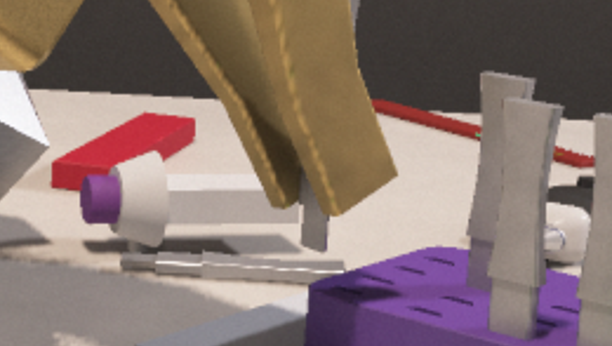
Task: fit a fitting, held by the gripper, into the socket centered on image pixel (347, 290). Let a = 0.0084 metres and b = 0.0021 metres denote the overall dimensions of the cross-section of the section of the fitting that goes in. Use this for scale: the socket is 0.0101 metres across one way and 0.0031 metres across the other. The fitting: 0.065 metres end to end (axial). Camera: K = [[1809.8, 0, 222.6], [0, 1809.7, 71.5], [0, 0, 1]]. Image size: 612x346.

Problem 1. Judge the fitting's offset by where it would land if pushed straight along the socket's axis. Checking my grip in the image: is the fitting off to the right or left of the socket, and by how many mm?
Left, 8.8 mm
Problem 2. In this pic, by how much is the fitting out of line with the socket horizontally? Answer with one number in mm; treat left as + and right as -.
+8.8 mm
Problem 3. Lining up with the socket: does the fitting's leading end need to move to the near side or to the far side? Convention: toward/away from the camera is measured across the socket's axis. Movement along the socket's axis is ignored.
Far side
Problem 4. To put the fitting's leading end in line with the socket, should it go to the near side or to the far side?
Far side
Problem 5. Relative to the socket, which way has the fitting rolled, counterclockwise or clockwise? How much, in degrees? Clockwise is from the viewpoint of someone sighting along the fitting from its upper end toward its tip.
Can't tell exactly from this view: somewhere between 31.0 degrees clockwise and 2.0 degrees counterclockwise. I'd look again from closer, or from another side.
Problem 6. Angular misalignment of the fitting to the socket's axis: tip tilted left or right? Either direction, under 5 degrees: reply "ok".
ok
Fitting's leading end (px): (315, 249)
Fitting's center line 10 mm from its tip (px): (318, 209)
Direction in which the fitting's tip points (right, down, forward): [-0.07, 0.99, 0.16]
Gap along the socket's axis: 10.8 mm
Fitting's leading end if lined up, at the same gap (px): (351, 248)
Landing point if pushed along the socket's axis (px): (311, 291)
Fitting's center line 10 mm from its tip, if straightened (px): (318, 209)
